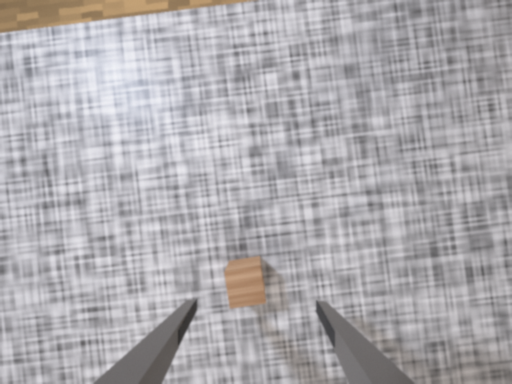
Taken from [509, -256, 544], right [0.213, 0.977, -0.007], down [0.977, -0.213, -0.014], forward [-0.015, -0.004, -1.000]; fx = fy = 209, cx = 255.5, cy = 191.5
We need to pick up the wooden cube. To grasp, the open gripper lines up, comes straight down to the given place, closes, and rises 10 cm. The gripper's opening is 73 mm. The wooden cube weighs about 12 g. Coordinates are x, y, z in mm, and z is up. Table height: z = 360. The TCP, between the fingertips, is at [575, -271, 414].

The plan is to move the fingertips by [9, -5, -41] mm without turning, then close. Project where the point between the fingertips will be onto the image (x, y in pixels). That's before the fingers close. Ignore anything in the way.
[252, 290]

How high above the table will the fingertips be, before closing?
13 mm

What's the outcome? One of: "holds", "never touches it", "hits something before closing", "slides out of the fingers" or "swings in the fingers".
holds

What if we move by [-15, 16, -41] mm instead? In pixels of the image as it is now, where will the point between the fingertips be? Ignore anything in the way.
[272, 256]

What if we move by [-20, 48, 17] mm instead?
[334, 265]
